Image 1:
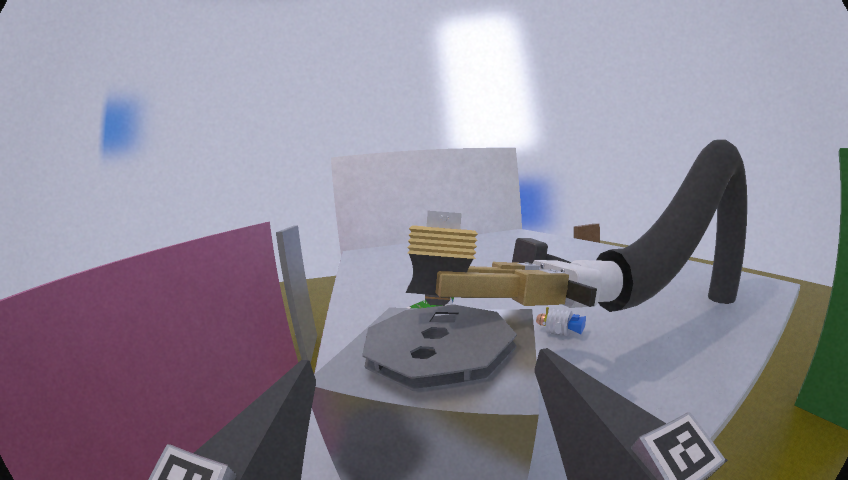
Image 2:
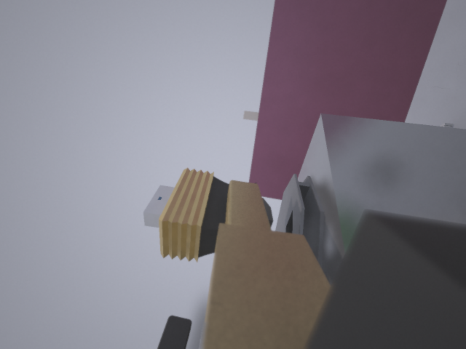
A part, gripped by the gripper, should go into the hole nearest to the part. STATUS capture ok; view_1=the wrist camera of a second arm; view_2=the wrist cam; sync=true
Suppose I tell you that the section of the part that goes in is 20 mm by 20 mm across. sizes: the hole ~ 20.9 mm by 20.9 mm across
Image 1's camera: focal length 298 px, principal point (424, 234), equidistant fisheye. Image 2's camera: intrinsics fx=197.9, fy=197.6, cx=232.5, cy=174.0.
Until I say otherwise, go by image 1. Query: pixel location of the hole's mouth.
(444, 317)
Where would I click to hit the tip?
(436, 303)
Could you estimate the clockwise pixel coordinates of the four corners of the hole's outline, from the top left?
(435, 311), (459, 312), (454, 322), (428, 321)
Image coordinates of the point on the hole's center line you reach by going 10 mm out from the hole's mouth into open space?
(443, 306)
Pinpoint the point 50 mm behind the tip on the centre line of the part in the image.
(441, 242)
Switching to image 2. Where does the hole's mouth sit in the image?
(288, 232)
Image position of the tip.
(269, 220)
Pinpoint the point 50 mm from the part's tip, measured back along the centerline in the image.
(192, 209)
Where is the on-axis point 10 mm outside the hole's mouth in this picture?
(272, 229)
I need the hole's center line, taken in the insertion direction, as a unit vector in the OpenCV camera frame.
[0.98, 0.16, -0.14]
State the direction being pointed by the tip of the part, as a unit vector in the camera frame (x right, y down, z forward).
[0.99, 0.15, 0.05]
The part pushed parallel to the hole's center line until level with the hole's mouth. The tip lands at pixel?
(289, 224)
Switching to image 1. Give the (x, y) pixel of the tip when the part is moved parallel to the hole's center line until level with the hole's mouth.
(437, 316)
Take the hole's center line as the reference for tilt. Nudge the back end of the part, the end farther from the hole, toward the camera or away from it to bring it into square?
Toward the camera
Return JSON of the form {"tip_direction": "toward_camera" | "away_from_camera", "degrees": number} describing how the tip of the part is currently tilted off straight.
{"tip_direction": "toward_camera", "degrees": 5}
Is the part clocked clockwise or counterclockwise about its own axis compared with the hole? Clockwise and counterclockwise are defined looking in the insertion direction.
counterclockwise
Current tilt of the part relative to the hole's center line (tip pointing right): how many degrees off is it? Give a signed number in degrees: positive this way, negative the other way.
-10
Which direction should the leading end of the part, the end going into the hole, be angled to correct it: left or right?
right
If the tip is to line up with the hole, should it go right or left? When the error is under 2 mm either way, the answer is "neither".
right
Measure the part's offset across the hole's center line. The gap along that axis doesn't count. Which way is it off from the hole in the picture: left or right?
Left
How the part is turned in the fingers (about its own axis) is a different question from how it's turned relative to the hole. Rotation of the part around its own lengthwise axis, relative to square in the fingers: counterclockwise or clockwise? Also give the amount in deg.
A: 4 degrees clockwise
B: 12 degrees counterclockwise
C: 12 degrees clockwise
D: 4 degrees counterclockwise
C
